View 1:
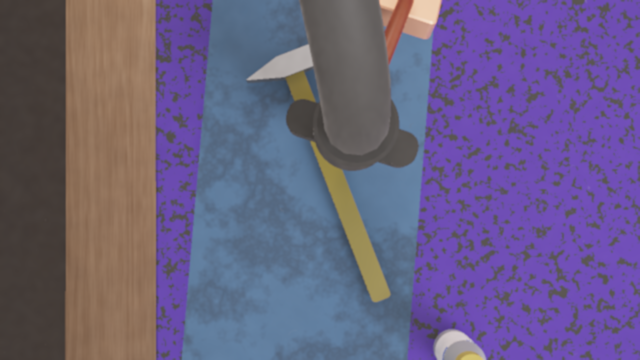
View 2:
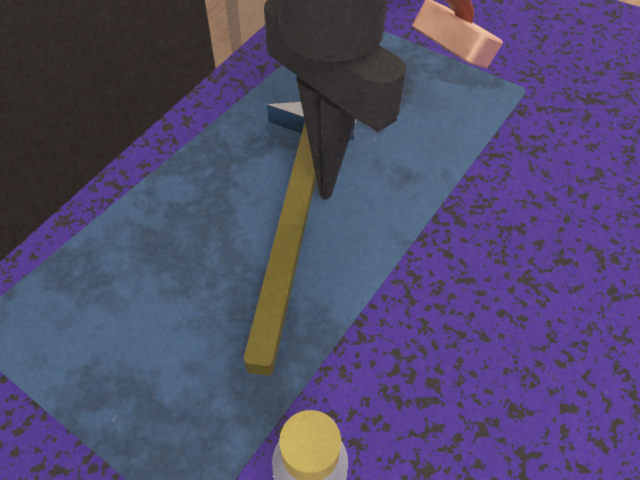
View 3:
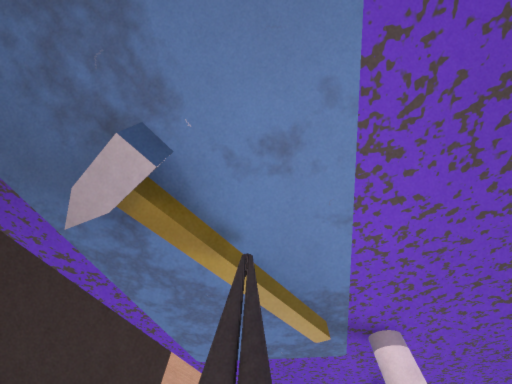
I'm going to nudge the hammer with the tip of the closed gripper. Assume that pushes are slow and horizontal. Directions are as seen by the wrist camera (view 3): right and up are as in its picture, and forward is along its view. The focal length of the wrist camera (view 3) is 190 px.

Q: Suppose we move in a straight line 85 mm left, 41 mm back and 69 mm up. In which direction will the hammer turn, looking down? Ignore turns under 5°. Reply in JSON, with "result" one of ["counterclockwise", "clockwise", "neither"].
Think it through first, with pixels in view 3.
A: The push goes from [247, 256] to [84, 152].
In view 3, it goes mostly left.
The center of mass is at [146, 201]. Projected to the push's height, it's at [143, 204].
The push's line passes above the center of mass.
Pushing left, above the center of mass, turns it counterclockwise.
Answer: {"result": "counterclockwise"}

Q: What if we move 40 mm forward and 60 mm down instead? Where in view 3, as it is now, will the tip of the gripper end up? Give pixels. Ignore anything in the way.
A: [249, 304]

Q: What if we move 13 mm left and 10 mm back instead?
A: [227, 260]
